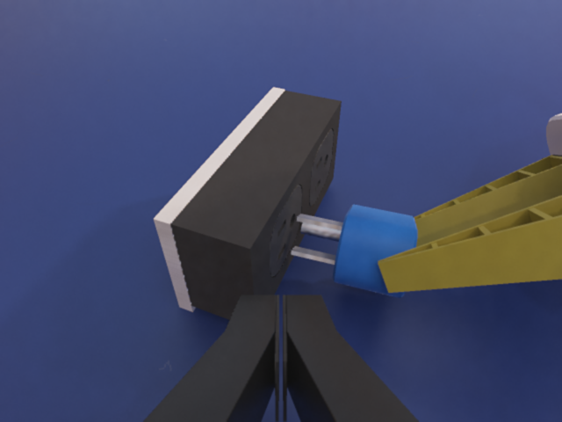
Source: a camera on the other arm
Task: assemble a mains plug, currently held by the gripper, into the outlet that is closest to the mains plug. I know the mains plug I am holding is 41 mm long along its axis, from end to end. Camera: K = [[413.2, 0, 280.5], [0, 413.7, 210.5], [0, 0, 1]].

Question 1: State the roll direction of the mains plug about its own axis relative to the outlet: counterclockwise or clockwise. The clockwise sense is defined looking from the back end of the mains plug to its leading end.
clockwise
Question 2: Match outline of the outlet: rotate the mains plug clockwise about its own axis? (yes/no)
no
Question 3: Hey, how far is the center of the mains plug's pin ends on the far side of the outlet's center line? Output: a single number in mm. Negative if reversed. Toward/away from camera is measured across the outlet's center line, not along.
1.0
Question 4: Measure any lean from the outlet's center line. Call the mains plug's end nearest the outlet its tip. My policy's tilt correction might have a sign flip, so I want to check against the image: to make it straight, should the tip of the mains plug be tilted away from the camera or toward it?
The tip should be tilted away from the camera.
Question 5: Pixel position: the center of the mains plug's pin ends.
(297, 230)
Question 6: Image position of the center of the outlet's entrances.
(287, 230)
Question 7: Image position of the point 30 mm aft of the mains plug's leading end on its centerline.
(377, 248)
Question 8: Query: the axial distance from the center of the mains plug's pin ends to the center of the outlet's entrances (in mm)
3.8 mm
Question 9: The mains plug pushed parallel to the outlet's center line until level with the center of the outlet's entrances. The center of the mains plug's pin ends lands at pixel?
(288, 227)
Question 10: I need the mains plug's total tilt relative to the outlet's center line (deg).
5 degrees
